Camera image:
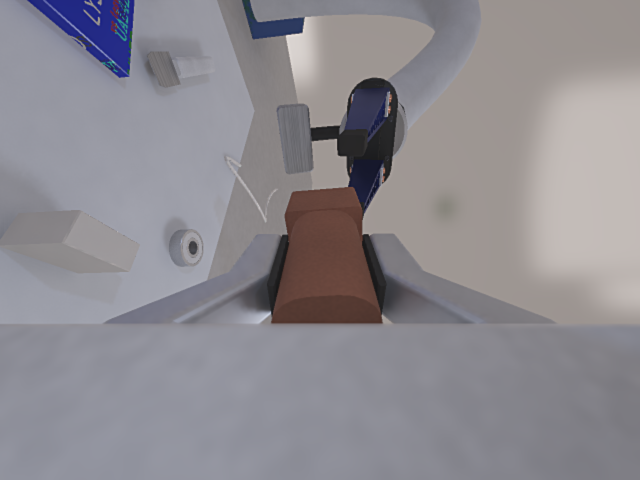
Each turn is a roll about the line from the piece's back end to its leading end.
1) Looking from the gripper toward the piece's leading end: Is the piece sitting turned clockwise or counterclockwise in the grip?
Counterclockwise
